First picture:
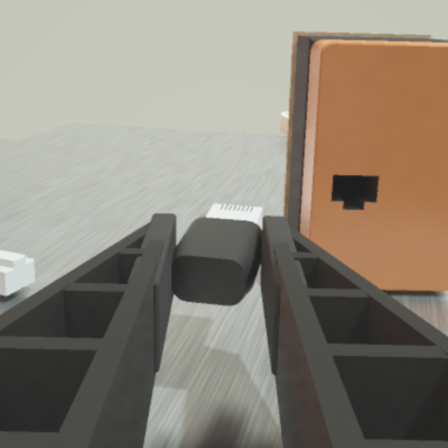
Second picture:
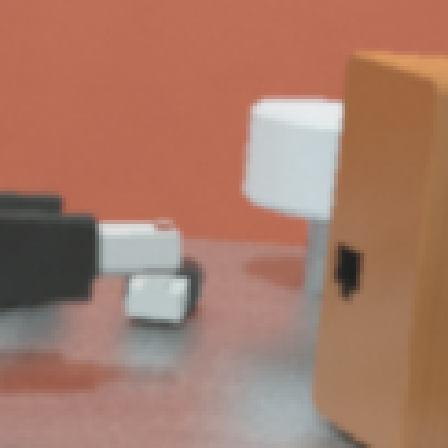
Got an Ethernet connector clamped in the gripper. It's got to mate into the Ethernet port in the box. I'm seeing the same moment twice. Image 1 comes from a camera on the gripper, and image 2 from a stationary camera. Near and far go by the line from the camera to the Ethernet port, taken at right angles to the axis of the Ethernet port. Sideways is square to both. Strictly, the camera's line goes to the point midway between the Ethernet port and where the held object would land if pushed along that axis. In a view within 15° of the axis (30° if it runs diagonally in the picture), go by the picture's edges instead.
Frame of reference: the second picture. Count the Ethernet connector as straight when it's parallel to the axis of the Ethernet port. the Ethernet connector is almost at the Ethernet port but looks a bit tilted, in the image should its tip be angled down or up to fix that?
its tip should be angled down.
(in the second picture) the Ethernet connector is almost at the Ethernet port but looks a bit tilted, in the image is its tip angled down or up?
its tip is angled up.
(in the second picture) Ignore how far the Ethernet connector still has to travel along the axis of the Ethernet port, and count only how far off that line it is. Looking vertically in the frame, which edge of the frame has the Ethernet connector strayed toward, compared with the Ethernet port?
The top edge
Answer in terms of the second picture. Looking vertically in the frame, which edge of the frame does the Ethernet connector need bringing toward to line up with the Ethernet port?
The bottom edge
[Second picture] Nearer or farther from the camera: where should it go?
nearer
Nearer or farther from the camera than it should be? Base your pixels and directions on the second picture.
farther
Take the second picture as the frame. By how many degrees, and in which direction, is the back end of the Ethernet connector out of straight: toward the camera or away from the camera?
11°, away from the camera
